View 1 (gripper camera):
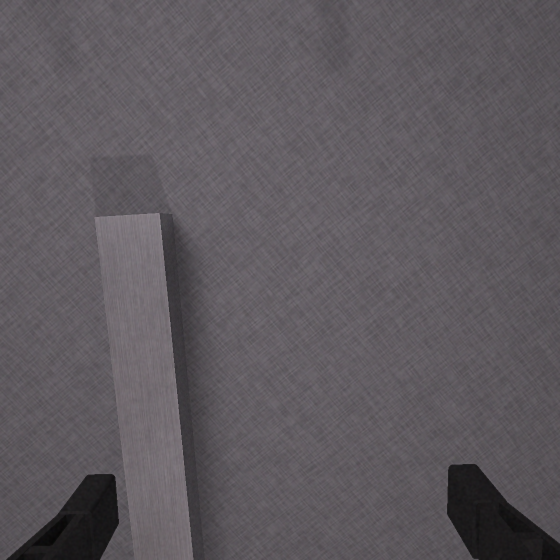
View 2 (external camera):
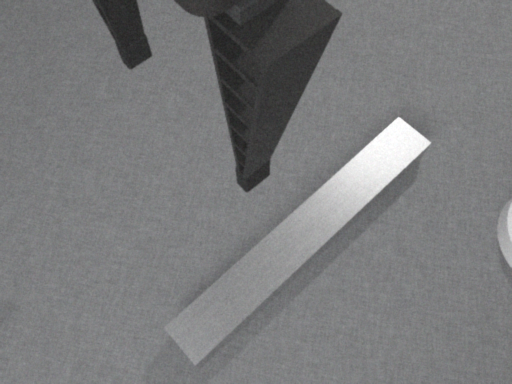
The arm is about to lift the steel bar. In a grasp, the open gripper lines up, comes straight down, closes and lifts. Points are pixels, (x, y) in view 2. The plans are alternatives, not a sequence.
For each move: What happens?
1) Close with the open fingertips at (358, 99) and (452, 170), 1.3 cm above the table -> It swings in the fingers, since they grip too far from its center of mass.
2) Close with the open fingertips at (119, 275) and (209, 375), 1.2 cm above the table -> It swings in the fingers, since they grip too far from its center of mass.
